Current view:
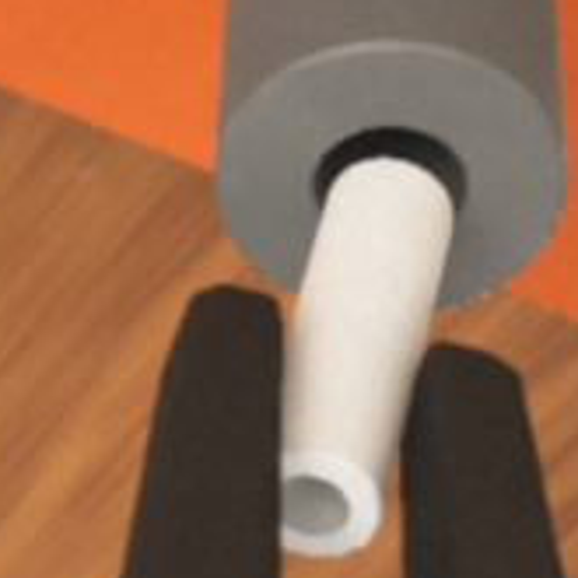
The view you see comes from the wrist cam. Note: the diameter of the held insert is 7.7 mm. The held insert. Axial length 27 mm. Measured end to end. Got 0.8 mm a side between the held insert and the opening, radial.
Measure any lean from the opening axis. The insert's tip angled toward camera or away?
away
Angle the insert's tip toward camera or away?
toward
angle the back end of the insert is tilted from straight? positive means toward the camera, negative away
+4°
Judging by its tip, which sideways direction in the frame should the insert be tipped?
Left
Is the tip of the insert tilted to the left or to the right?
The tip is tilted to the right.
